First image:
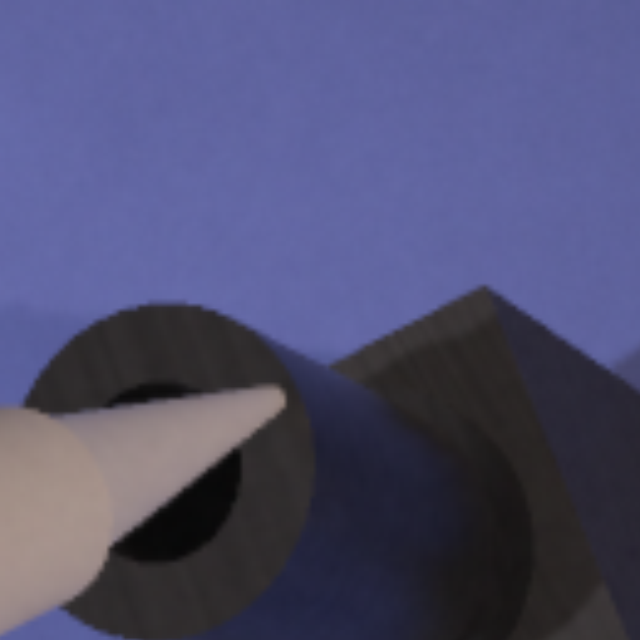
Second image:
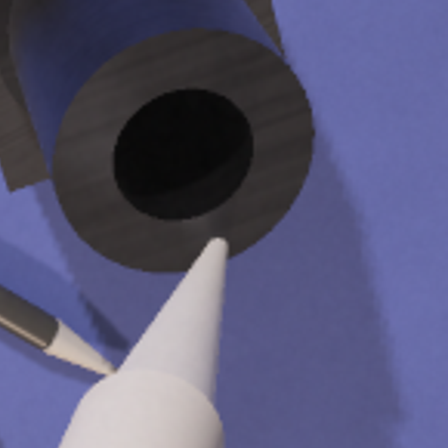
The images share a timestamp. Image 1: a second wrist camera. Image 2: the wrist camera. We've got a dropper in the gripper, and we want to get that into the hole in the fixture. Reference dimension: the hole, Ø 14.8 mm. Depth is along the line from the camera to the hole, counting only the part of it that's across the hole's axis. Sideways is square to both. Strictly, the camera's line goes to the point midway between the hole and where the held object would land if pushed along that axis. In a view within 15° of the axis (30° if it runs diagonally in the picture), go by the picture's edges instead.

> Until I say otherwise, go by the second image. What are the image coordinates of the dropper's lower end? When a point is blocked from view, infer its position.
x=217, y=247
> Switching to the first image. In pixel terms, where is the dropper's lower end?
x=272, y=399
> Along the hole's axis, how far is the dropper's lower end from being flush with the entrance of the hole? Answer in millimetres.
0.5 mm
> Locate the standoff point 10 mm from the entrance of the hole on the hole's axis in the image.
x=99, y=451
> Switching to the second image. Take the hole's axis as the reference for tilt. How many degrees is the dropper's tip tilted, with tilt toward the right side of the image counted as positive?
17.0°
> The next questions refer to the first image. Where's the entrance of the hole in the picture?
x=157, y=472
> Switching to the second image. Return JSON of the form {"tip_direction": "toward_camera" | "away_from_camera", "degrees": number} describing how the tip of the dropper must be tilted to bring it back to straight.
{"tip_direction": "toward_camera", "degrees": 11.3}
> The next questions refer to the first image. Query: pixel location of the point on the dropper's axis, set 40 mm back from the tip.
x=37, y=500
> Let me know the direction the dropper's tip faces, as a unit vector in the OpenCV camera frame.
[0.29, -0.34, 0.90]
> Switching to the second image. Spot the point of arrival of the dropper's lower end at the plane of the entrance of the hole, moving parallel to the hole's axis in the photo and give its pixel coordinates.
x=216, y=245
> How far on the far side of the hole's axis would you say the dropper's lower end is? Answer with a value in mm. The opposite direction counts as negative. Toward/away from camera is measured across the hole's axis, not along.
11.5
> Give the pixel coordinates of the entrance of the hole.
x=182, y=156
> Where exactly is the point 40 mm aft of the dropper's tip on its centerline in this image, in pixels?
x=152, y=423
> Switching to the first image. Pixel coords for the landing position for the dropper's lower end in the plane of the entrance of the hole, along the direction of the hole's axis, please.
x=275, y=400
